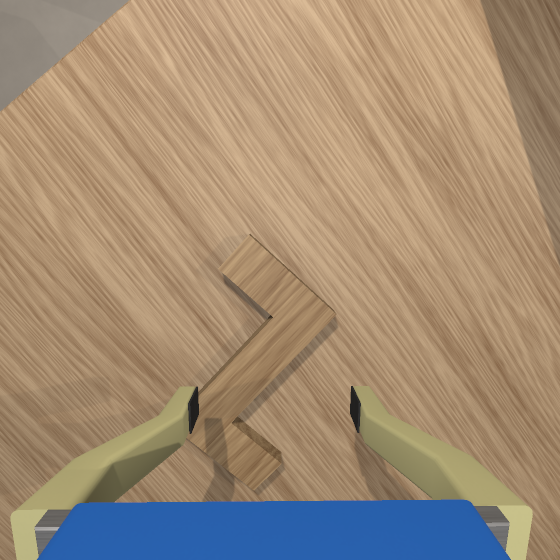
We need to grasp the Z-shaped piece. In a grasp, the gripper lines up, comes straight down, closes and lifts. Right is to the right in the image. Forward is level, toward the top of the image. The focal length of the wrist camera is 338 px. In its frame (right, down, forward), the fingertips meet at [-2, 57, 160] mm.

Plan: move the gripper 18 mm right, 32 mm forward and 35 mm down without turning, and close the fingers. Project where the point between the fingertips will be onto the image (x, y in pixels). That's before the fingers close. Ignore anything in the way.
[307, 314]

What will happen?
It's held firmly, and lifts cleanly.

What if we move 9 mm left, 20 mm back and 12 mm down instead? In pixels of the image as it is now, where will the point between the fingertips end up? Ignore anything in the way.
[256, 423]

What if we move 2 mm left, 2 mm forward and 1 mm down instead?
[271, 394]
